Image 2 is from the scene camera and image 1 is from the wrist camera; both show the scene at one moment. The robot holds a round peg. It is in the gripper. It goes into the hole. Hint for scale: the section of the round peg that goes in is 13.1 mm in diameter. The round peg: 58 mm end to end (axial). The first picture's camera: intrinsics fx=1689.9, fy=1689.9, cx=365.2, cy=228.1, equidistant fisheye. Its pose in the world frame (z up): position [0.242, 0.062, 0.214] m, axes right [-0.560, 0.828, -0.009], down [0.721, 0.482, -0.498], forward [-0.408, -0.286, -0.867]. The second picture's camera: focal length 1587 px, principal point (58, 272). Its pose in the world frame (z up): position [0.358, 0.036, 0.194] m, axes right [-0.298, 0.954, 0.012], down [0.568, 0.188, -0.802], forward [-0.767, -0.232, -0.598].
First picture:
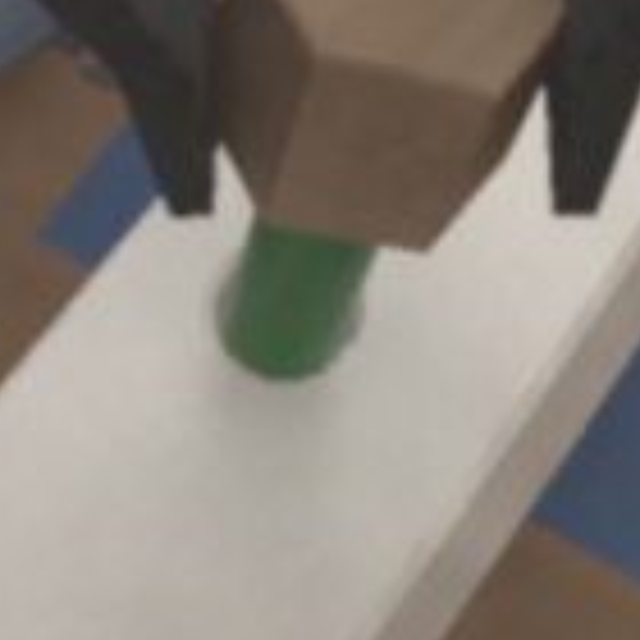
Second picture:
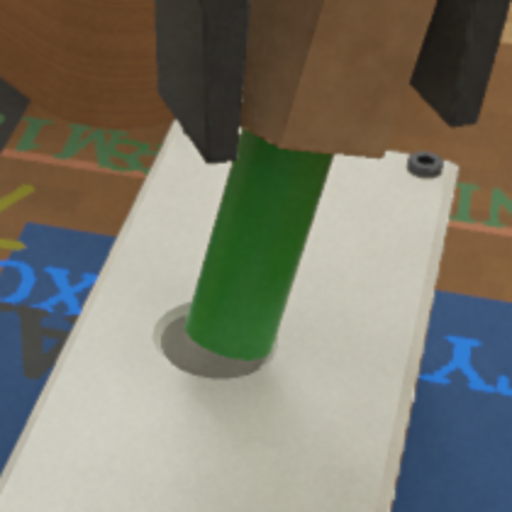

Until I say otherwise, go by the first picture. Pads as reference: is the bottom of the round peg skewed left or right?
Left
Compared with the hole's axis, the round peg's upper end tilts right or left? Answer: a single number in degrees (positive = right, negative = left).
15
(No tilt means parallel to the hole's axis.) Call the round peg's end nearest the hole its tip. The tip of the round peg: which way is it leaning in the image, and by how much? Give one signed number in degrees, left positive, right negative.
15°
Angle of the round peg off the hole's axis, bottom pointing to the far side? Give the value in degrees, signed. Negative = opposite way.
-4
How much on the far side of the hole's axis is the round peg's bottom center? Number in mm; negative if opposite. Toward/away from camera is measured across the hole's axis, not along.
-5
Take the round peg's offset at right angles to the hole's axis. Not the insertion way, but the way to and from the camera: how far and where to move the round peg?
5 mm farther from the camera
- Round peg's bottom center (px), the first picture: (280, 329)
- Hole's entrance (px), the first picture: (283, 307)
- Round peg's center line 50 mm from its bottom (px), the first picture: (393, 20)
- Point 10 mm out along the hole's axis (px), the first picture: (279, 264)
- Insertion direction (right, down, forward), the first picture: [0.01, 0.50, 0.87]
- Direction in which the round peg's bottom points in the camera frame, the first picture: [-0.23, 0.57, 0.79]
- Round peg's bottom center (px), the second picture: (228, 336)
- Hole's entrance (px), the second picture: (215, 338)
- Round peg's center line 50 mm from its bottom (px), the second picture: (328, 7)
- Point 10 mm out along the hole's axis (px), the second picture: (220, 284)
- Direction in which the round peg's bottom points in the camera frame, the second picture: [-0.21, 0.87, 0.44]
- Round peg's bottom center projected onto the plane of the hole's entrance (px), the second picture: (226, 357)
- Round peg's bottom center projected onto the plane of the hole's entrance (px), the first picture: (282, 345)
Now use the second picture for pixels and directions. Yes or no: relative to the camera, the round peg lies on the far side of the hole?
No
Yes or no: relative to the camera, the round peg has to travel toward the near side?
No
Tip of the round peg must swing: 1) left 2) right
2
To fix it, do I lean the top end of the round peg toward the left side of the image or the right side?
Left side
